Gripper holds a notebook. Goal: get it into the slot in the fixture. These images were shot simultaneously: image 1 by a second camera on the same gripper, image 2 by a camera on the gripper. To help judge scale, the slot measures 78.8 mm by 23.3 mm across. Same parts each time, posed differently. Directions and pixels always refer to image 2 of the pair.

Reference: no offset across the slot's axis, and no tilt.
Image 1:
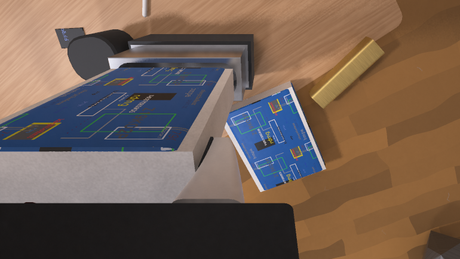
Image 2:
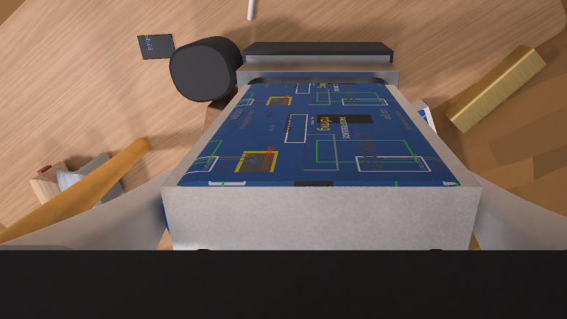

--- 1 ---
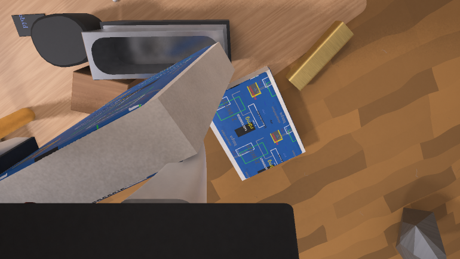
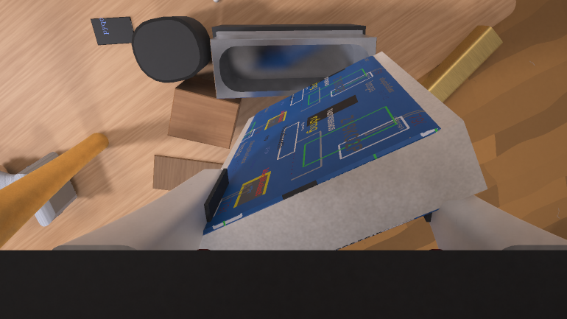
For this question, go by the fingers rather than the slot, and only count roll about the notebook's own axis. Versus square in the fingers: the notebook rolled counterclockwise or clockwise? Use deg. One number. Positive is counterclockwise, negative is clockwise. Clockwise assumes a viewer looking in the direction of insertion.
27

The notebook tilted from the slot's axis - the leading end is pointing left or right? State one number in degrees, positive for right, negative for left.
8

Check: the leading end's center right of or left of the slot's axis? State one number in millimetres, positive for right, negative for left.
10.8

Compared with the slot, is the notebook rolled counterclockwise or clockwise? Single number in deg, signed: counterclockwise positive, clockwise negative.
27

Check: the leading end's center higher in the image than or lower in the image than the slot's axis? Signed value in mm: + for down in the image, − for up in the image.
16.3

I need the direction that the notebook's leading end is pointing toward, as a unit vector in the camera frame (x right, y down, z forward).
[0.00, -0.41, 0.91]

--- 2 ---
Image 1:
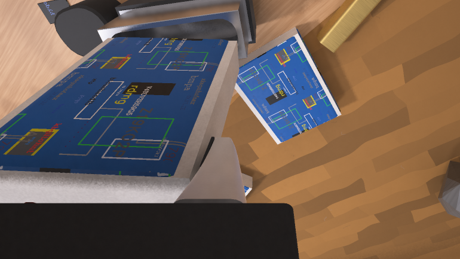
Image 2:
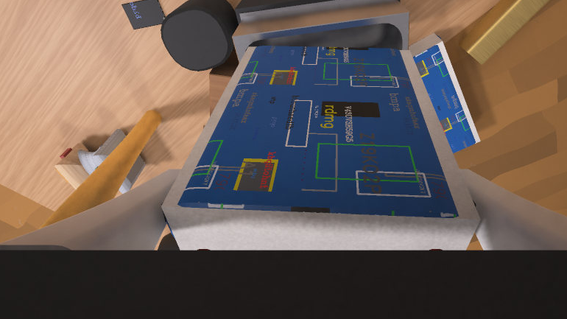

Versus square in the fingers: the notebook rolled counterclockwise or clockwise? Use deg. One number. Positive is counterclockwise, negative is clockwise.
0

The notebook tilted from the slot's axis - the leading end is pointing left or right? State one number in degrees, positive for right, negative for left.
5

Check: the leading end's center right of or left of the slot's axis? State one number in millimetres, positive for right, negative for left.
1.0

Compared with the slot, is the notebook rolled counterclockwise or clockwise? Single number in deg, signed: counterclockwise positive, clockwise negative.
-7

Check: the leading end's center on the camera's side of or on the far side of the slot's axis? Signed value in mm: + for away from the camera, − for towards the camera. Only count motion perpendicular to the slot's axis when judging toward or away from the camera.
3.4

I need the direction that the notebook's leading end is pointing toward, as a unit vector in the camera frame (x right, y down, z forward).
[0.05, -0.62, 0.78]
